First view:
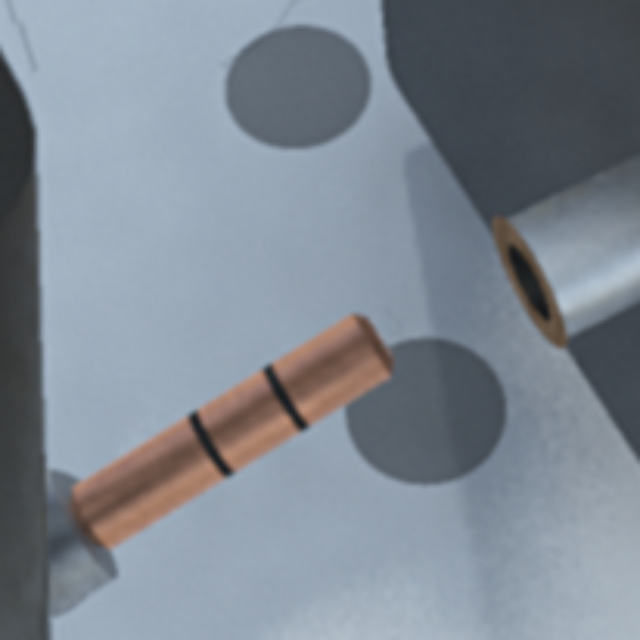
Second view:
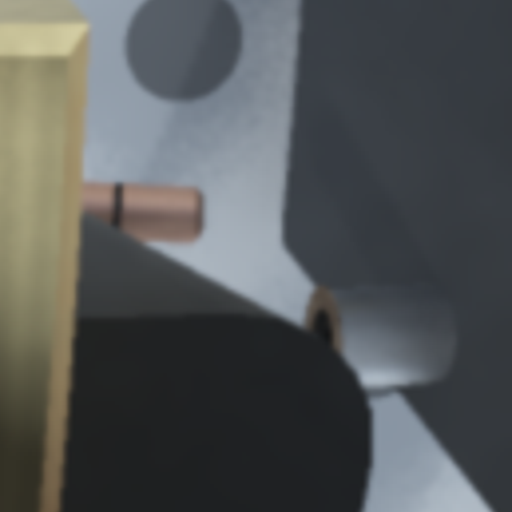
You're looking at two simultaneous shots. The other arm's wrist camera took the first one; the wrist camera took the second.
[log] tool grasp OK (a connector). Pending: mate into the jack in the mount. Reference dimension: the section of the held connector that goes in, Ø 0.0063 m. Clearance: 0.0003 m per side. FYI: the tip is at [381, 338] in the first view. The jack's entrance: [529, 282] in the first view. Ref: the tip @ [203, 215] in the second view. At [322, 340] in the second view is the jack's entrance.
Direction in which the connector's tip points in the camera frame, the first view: [0.85, -0.53, -0.02]
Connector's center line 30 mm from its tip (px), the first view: [83, 523]
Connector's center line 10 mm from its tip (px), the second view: [112, 211]
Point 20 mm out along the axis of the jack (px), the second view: [134, 351]
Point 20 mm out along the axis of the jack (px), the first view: [303, 396]
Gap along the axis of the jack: 0.0097 m
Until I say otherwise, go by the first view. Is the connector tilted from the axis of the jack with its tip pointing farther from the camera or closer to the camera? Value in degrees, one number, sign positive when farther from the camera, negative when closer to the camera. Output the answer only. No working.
-11
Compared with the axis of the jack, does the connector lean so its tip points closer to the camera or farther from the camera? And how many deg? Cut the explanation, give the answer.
Closer, 11°
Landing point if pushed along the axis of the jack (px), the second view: [286, 212]
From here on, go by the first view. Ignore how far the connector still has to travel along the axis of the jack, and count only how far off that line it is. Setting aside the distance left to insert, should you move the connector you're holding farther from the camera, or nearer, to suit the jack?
Nearer
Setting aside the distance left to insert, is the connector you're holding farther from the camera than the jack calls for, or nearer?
Farther
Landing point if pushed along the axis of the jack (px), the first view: [480, 289]
